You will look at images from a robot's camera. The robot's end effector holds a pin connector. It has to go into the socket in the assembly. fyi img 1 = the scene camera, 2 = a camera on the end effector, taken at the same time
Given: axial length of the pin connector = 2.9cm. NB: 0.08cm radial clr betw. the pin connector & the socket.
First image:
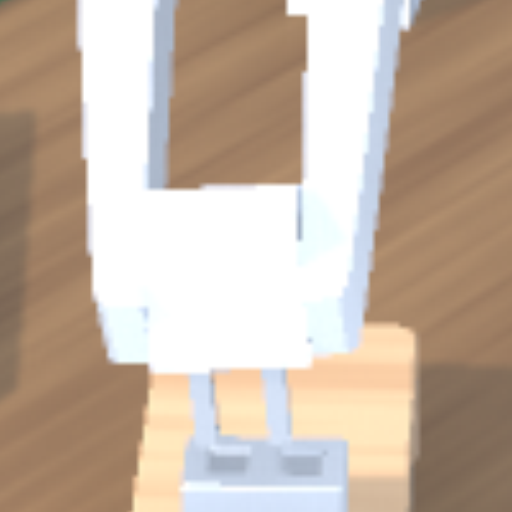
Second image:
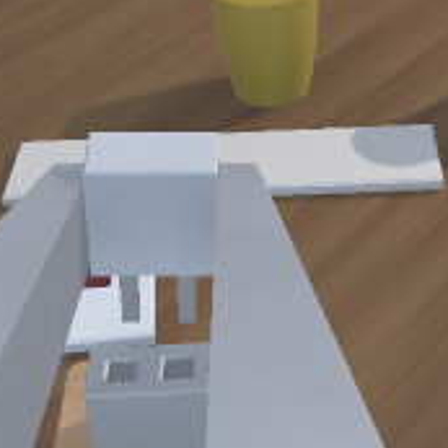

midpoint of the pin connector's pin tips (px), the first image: (244, 439)
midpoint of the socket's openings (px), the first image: (265, 461)
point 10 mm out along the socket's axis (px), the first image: (263, 387)
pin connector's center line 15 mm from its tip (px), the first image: (231, 322)
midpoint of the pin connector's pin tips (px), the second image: (159, 316)
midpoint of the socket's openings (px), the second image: (149, 368)
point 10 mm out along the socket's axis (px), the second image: (140, 314)
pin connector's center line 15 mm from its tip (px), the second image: (155, 236)
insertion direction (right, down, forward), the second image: [0.08, 0.85, 0.52]
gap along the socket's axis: 5.8 mm
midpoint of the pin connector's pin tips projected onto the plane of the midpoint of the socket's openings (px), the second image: (163, 346)
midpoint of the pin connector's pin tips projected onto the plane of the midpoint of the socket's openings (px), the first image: (245, 483)
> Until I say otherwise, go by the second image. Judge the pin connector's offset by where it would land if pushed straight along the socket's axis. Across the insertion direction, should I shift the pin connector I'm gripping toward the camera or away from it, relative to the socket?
I should shift it toward the camera.
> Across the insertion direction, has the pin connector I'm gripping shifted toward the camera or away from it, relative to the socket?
It has shifted away from the camera.
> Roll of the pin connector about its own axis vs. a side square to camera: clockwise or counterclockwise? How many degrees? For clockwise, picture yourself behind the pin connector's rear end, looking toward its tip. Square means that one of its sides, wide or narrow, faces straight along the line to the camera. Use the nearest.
5° clockwise
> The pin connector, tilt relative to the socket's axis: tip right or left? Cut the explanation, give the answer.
left
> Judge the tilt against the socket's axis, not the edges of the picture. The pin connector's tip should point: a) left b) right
b
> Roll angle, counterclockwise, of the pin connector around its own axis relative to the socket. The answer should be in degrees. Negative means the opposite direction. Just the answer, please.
0
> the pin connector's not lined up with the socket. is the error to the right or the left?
to the right
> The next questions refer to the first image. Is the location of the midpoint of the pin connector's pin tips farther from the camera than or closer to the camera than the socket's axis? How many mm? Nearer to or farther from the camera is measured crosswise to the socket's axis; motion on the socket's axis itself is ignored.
4.0 mm closer
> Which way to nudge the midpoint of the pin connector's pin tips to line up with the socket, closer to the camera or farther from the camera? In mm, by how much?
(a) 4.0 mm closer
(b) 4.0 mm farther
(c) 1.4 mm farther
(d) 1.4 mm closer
b
